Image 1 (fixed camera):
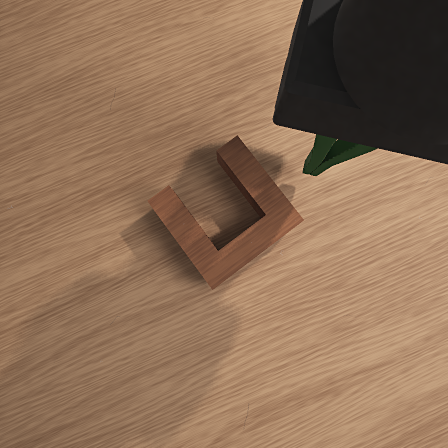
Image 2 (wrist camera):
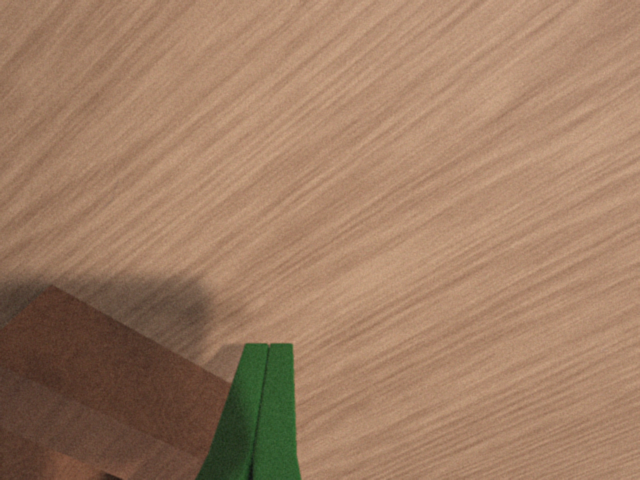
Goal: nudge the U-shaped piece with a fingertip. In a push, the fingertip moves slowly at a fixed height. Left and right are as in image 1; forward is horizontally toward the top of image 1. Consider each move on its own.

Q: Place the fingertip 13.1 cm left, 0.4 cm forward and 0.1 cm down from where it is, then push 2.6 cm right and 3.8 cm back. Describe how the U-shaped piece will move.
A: It slides, and turns counterclockwise by about 15° (seen from above).

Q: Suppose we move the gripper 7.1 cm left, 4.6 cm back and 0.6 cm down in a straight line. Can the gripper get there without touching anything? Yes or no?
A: No

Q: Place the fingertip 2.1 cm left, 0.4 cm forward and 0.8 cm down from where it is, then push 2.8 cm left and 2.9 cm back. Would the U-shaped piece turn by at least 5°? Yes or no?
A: No

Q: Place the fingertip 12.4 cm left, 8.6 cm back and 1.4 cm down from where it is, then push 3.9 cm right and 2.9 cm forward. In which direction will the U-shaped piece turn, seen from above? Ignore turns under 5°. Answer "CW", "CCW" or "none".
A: none

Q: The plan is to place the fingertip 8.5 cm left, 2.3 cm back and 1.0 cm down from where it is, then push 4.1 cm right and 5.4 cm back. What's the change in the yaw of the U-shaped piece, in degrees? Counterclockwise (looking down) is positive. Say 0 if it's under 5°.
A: 13

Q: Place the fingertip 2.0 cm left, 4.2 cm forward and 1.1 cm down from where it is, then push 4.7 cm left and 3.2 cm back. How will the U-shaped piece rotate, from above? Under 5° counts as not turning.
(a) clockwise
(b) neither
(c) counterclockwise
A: c

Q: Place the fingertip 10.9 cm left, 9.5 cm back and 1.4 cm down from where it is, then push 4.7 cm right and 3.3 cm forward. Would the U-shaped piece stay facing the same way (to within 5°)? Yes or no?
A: No

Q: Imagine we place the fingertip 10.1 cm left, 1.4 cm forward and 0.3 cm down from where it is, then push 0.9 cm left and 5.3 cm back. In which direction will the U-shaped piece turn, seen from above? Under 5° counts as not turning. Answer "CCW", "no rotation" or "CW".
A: CCW

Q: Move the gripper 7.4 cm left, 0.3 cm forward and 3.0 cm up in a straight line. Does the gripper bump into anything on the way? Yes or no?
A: No

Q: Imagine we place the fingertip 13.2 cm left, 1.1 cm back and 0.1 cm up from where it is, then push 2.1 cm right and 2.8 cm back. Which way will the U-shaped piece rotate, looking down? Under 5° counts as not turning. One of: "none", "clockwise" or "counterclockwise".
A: counterclockwise

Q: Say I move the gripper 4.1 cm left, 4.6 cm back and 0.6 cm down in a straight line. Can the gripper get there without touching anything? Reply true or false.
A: false

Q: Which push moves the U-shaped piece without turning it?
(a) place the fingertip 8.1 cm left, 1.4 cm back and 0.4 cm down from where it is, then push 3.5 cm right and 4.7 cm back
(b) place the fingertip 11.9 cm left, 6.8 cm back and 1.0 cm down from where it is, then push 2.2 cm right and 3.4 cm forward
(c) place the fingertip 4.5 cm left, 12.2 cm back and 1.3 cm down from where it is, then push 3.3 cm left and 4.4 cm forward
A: (a)

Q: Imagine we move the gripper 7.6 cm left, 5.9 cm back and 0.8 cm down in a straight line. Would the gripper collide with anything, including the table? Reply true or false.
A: true
